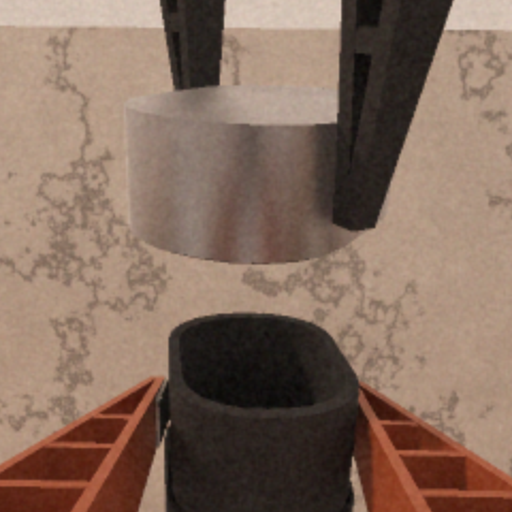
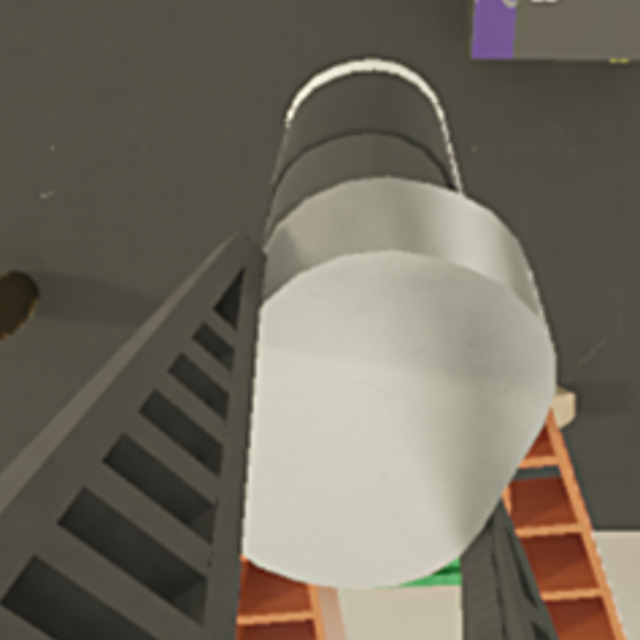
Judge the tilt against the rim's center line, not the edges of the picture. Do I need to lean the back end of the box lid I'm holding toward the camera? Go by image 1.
No.
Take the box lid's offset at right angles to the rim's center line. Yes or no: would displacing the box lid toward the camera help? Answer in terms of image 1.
Yes
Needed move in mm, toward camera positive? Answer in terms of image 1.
7.4 mm
